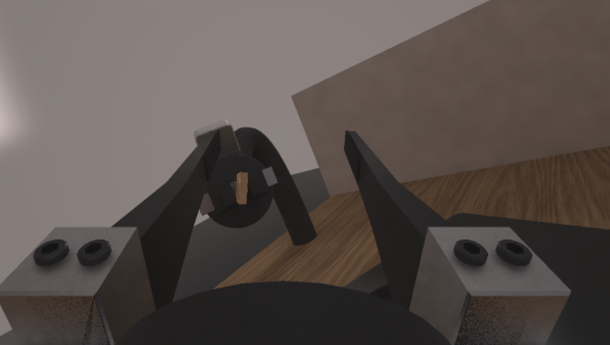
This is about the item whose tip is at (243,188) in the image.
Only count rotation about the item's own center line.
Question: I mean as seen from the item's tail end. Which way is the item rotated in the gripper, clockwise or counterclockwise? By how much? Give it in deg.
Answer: 25° counterclockwise
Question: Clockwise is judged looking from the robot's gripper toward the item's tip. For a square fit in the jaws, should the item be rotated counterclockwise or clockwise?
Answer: Clockwise
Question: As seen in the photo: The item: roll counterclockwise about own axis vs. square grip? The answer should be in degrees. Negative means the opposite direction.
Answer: -25
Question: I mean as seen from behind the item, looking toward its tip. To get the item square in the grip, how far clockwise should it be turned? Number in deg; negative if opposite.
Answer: +25
